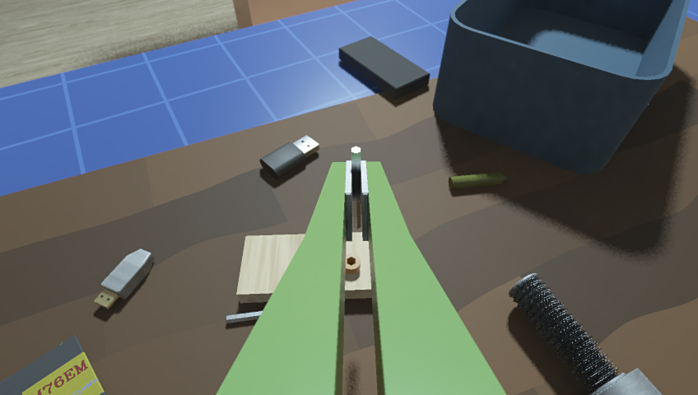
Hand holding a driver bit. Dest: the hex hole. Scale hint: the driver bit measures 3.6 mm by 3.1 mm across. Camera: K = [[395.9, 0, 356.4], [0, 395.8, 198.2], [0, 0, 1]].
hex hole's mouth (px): [351, 261]
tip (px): [357, 225]
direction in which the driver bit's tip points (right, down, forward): [0.01, 0.65, 0.76]
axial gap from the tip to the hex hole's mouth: 29 mm
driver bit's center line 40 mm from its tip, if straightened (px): [359, 150]
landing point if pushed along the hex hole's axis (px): [356, 264]
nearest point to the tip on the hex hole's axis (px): [351, 222]

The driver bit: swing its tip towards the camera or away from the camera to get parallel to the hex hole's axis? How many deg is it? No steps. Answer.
away, 0.1°

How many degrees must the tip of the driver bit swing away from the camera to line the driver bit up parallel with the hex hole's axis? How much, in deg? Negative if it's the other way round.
0.1

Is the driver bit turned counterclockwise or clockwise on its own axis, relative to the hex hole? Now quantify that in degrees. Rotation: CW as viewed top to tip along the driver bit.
Hard to tell from this view: probably between 31.0° clockwise and 4.0° counterclockwise. I'd look again from closer, or from another side.

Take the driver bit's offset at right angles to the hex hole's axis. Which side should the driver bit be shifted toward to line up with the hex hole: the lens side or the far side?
the far side

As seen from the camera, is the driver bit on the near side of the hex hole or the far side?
near

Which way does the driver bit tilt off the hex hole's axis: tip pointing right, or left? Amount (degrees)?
right, 1.5°

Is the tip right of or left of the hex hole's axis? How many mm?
right, 2 mm
